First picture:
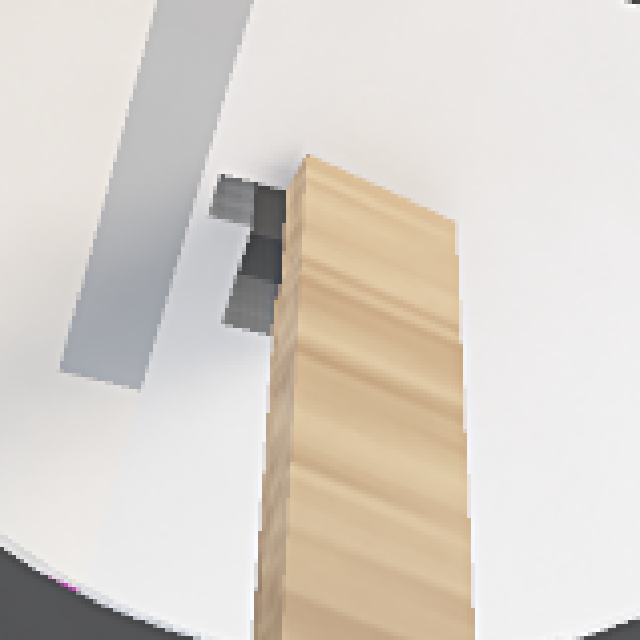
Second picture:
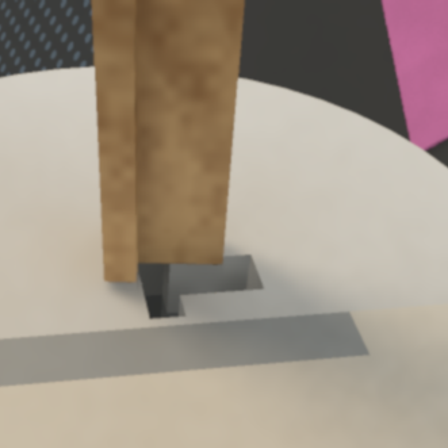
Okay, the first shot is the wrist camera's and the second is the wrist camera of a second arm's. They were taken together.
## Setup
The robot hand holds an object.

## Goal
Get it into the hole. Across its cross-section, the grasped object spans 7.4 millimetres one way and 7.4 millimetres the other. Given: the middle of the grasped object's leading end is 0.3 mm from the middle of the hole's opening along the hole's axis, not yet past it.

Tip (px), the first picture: [344, 249]
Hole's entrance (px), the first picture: [281, 265]
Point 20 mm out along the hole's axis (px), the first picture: [260, 541]
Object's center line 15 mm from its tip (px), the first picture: [339, 438]
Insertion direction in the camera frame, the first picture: [0.01, -0.59, 0.81]
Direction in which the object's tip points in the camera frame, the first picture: [0.00, -0.57, 0.82]
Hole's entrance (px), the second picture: [199, 275]
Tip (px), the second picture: [165, 250]
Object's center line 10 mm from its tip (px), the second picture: [168, 106]
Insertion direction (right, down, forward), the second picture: [-0.04, 0.69, 0.73]
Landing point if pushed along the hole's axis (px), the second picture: [164, 253]
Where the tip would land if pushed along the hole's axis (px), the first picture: [344, 245]
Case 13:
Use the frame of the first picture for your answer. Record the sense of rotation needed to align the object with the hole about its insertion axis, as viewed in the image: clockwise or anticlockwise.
anticlockwise
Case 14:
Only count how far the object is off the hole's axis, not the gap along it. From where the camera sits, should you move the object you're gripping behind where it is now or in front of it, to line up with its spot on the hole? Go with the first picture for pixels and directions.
Behind
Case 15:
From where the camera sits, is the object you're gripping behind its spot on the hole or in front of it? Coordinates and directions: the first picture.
In front
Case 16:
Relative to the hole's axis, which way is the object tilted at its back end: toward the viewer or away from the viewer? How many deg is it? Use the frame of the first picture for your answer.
2° toward
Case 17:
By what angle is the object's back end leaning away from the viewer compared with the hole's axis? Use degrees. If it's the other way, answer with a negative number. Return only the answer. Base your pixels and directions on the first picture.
-2
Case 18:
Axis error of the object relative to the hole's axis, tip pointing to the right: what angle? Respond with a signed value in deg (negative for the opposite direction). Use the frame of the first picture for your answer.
0
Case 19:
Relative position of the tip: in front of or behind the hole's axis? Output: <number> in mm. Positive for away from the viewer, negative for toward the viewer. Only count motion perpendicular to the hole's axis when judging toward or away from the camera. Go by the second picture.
2.0
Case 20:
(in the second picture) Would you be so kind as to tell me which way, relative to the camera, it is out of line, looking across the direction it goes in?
Away from the camera
